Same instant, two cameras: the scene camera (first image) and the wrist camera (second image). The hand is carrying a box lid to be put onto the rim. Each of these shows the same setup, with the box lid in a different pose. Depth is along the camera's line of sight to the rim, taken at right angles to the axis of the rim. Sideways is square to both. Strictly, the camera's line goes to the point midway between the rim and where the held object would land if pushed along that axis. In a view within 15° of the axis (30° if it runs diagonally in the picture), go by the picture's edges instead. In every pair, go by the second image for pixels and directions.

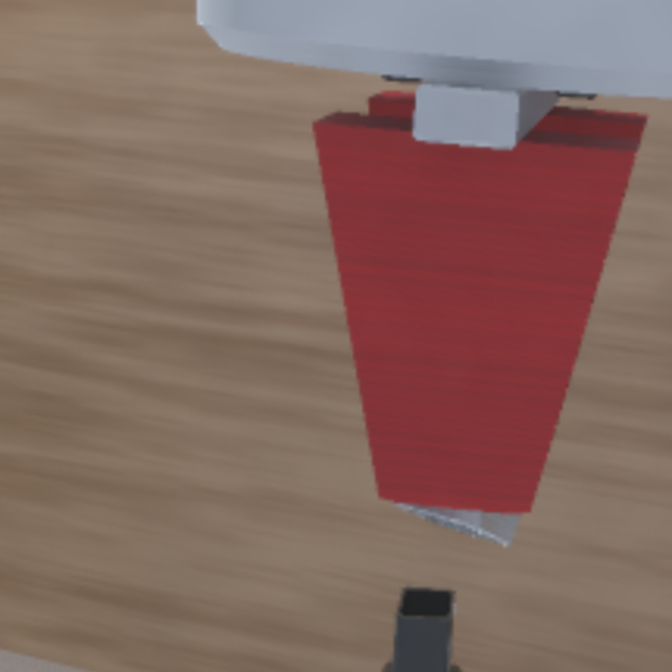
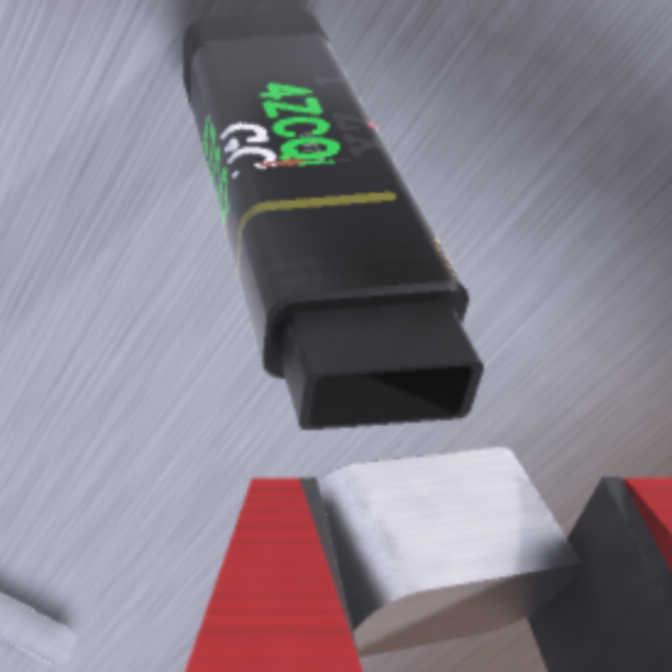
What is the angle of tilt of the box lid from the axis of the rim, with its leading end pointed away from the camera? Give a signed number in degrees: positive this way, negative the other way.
-18
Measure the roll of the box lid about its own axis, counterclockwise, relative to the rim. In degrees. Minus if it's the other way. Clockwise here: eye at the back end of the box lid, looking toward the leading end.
-16
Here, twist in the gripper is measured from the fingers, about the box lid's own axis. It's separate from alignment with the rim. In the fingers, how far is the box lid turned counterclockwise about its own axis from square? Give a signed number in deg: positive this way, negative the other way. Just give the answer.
-14
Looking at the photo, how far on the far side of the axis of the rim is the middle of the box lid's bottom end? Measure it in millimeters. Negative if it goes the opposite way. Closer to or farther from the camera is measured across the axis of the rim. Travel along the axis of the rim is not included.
1.6

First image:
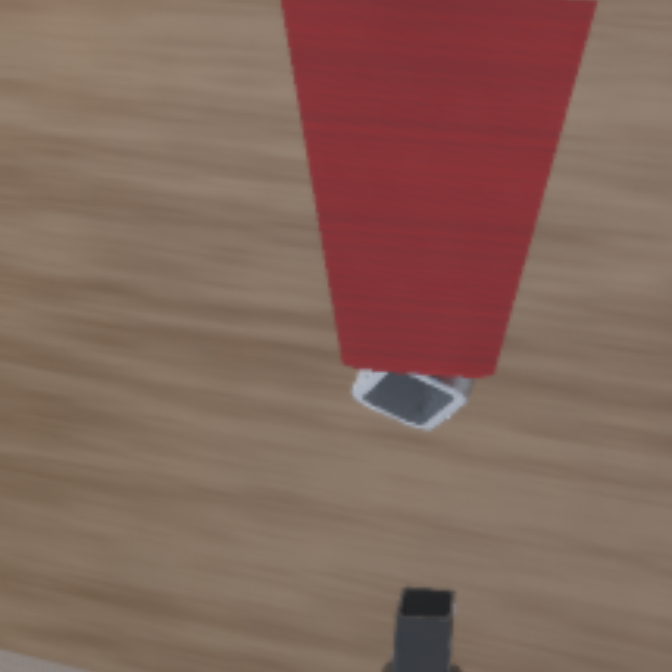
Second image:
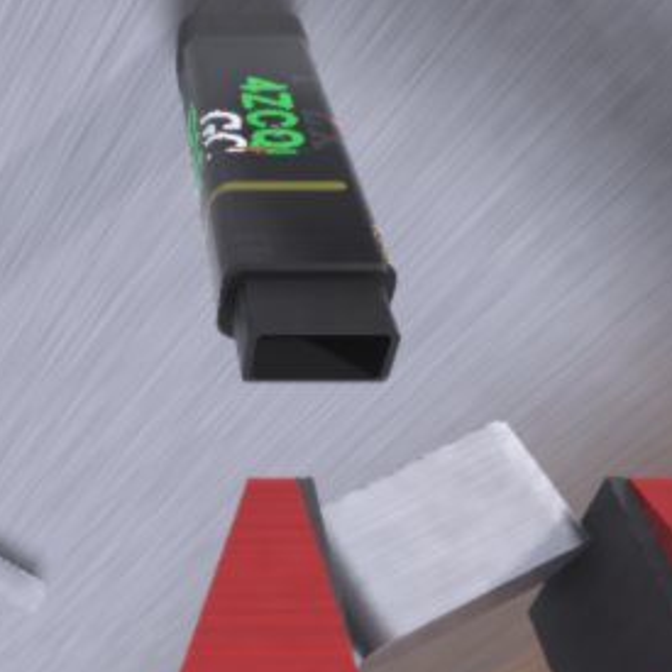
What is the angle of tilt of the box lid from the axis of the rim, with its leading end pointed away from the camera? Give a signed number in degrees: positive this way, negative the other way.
-26
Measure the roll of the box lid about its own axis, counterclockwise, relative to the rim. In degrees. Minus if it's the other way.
12
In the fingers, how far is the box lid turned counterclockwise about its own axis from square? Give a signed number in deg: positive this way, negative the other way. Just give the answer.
8
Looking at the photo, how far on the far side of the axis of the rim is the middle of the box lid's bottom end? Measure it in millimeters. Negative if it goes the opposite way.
-3.5

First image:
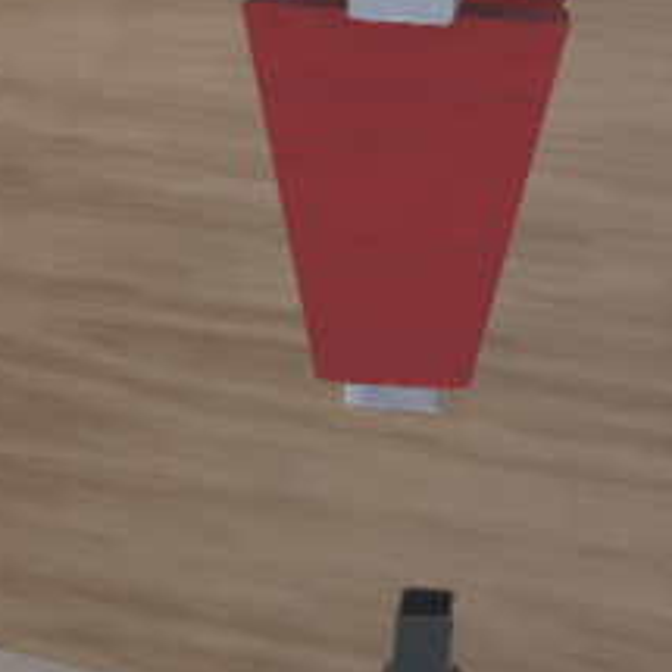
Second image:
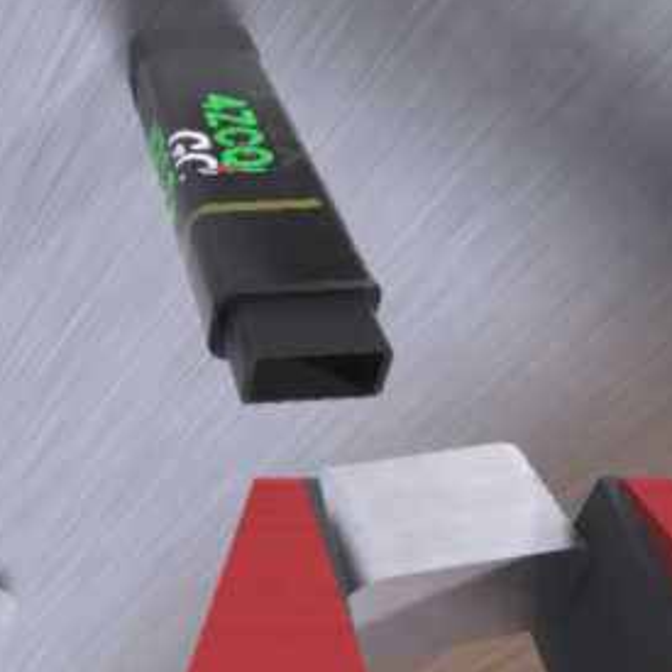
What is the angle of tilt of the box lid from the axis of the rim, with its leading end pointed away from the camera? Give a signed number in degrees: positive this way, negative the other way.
-3
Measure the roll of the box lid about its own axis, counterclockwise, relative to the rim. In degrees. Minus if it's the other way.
0
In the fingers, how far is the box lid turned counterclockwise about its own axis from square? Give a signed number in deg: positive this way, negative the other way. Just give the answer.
0
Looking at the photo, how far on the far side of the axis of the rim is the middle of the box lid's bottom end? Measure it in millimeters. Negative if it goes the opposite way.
-5.0

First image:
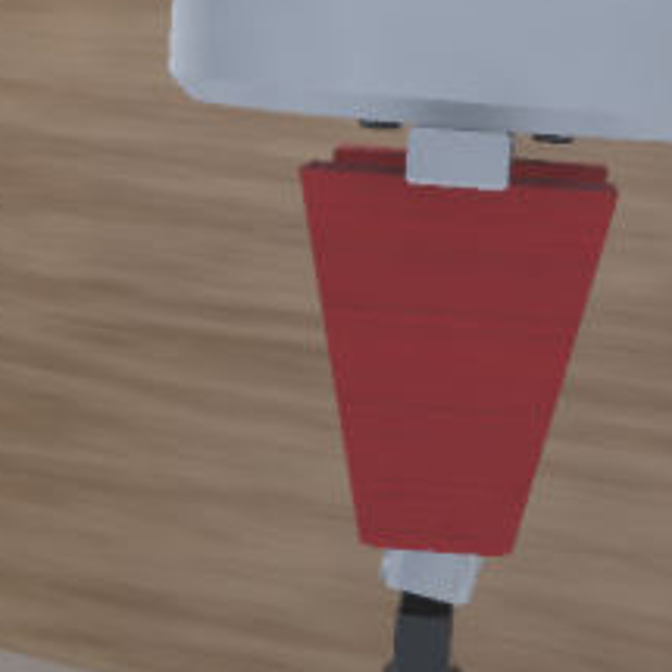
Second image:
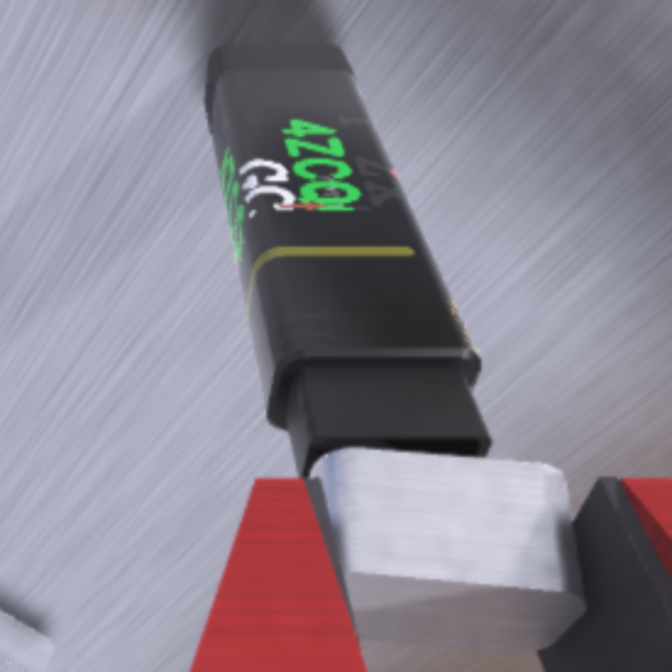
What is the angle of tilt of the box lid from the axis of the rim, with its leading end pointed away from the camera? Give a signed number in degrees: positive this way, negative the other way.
-7
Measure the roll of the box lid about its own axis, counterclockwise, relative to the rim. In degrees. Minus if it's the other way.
0
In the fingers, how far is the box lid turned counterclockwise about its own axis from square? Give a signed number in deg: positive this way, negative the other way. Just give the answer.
1
